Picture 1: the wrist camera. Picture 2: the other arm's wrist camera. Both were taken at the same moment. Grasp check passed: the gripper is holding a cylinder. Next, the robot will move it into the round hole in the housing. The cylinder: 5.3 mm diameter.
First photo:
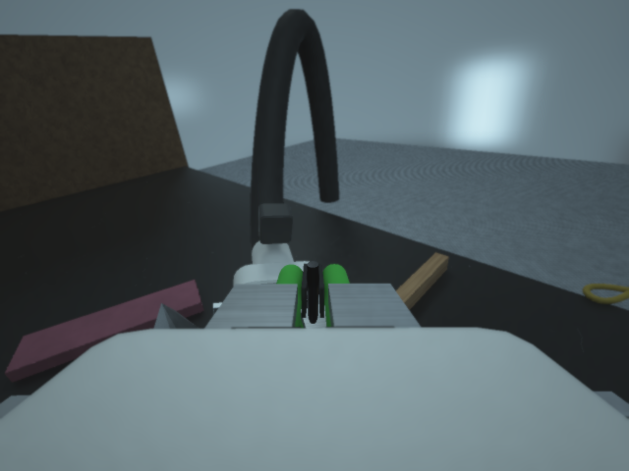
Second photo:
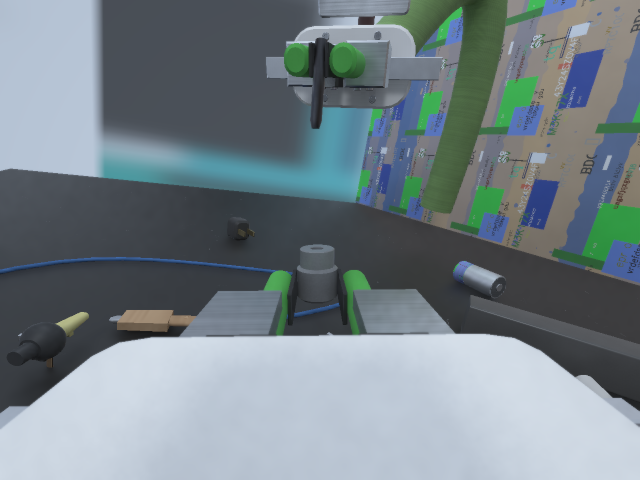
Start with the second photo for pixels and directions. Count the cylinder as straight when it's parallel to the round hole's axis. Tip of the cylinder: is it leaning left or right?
Left.
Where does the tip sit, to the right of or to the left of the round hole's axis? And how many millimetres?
0 mm
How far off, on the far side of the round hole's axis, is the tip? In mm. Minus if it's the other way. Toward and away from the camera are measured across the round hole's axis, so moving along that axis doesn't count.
6
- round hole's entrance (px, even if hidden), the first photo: (303,379)
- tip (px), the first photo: (313,321)
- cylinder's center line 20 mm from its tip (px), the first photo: (312,290)
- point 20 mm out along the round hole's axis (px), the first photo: (305,357)
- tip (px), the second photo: (315,128)
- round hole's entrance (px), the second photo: (317,248)
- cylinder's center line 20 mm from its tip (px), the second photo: (318,80)
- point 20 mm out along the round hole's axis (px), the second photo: (316,205)
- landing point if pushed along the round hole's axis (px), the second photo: (316,245)
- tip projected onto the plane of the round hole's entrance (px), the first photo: (305,387)
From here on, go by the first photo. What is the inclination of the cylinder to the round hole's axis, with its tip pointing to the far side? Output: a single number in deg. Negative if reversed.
0.8
